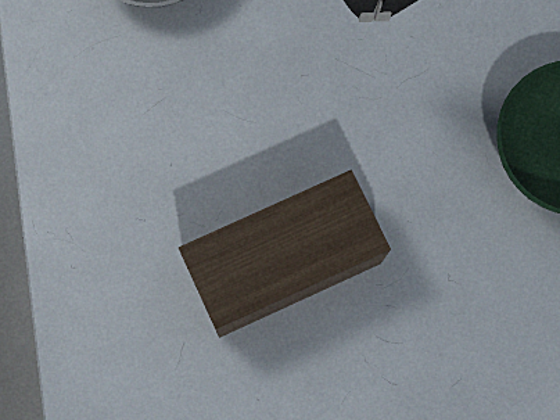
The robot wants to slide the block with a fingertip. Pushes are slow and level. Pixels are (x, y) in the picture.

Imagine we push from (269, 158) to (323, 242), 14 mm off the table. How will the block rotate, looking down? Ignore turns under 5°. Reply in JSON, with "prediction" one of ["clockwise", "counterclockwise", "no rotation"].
{"prediction": "clockwise"}
